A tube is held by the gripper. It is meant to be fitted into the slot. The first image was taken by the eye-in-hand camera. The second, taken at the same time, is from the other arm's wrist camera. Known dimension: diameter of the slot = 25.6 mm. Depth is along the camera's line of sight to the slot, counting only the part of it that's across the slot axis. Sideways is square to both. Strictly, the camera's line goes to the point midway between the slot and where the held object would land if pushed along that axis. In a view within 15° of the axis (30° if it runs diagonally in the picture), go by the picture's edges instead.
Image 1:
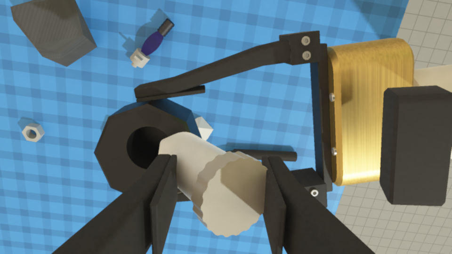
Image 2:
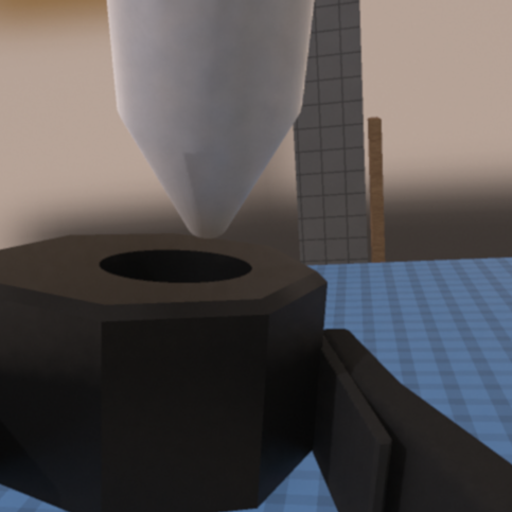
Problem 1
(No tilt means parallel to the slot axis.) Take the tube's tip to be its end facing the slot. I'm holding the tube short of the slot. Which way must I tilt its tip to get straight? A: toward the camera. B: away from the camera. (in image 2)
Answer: A
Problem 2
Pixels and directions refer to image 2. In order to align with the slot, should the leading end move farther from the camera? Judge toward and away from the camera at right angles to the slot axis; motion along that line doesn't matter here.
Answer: Yes
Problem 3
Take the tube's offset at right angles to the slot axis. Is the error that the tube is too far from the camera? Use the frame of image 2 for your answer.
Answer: No
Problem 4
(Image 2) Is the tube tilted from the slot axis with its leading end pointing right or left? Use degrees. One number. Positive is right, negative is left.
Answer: 1.9
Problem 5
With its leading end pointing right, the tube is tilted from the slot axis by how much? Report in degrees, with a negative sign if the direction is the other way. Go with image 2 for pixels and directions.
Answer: 1.9
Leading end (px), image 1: [165, 143]
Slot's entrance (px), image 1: [149, 148]
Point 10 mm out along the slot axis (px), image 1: [145, 154]
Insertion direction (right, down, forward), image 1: [-0.01, -0.27, 0.96]
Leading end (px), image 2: [207, 225]
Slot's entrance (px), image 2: [175, 264]
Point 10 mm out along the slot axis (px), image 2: [177, 205]
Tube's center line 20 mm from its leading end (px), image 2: [208, 106]
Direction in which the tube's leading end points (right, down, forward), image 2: [0.03, 0.70, 0.71]
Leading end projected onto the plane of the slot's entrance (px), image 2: [205, 281]
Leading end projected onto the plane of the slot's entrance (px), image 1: [167, 139]
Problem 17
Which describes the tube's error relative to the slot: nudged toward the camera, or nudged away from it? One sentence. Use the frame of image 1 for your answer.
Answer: It's nudged toward the camera.
